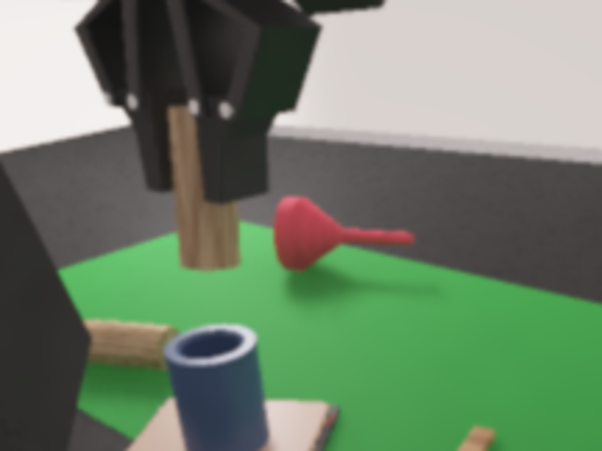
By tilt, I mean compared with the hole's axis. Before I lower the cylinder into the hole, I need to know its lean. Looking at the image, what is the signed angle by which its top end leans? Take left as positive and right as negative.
-6.3°
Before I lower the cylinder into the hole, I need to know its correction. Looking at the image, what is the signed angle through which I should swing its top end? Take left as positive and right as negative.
6.3°
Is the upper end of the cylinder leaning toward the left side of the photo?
No
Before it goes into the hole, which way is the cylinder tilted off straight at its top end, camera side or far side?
Far side
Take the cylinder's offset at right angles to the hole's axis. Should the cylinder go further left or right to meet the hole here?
left
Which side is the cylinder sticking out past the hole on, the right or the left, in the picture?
right
